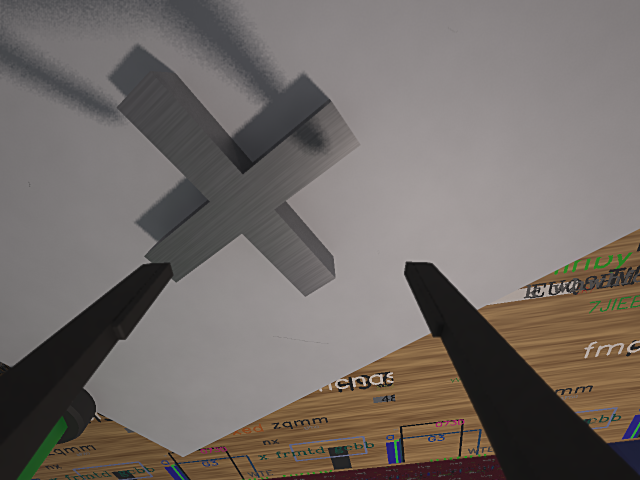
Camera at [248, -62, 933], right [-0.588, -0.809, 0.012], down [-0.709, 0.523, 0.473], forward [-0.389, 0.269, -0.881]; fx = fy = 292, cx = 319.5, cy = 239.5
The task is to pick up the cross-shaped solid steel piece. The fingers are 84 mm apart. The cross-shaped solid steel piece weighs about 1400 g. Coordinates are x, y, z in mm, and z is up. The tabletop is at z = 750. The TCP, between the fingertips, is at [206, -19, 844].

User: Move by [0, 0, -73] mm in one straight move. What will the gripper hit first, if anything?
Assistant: The cross-shaped solid steel piece
